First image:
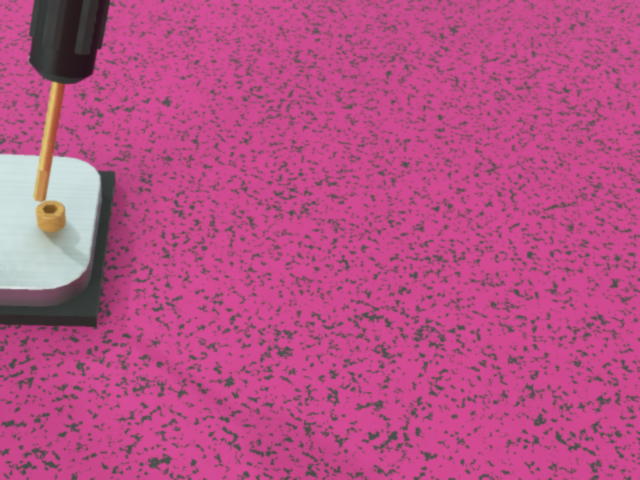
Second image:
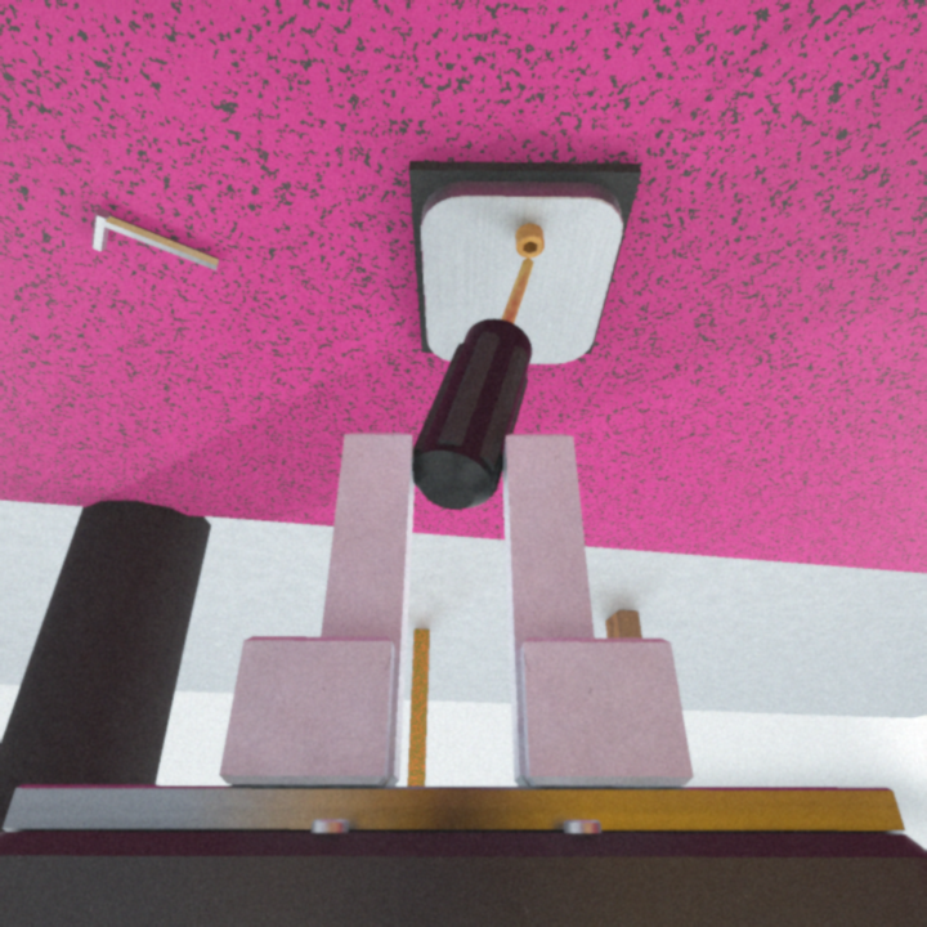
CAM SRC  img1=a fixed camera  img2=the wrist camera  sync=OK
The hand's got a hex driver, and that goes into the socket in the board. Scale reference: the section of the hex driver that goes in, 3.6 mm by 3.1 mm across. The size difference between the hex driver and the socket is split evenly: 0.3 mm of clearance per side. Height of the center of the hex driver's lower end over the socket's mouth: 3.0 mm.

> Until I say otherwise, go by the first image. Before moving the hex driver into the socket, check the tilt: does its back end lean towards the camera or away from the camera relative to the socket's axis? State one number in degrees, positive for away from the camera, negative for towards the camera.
+12.5
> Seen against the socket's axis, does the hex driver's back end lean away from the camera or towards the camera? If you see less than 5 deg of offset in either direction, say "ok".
Away
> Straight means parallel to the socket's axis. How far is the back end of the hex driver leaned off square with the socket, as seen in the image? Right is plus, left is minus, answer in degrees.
13.0°
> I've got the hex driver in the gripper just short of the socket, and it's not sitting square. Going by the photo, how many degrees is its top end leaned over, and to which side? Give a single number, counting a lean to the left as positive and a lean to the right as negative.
-13.0°
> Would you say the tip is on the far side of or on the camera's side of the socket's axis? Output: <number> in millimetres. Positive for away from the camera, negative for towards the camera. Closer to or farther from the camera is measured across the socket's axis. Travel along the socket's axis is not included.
+1.0
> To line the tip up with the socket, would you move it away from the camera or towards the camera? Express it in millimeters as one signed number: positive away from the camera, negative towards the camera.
-1.0
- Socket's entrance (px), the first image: (50,208)
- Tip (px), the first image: (39,199)
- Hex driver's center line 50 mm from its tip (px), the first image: (66,34)
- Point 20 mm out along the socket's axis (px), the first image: (45,153)
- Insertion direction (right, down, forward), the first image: [-0.11, 0.74, 0.67]
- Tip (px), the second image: (528,262)
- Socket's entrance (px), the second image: (530,247)
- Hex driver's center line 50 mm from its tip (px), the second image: (490,370)
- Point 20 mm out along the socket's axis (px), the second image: (534,297)
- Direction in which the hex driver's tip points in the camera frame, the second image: [0.25, -0.72, 0.65]
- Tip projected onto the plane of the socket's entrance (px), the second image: (527,255)
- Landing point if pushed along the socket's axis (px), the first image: (40,207)
